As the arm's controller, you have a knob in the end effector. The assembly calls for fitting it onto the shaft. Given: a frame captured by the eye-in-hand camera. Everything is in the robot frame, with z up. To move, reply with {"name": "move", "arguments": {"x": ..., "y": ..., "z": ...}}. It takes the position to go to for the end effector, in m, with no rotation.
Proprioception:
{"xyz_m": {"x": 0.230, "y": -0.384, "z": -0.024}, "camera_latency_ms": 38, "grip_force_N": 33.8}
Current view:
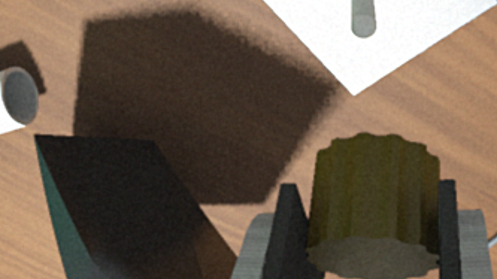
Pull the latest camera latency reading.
38 ms
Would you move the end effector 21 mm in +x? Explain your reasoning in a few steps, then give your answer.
Now at {"x": 0.230, "y": -0.384, "z": -0.024}
Move by {"x": 0.021, "y": 0.000, "z": 0.000}
x: 0.230 + 0.021 = 0.251
y: -0.384 + 0.000 = -0.384
z: -0.024 + 0.000 = -0.024
So: {"name": "move", "arguments": {"x": 0.251, "y": -0.384, "z": -0.024}}
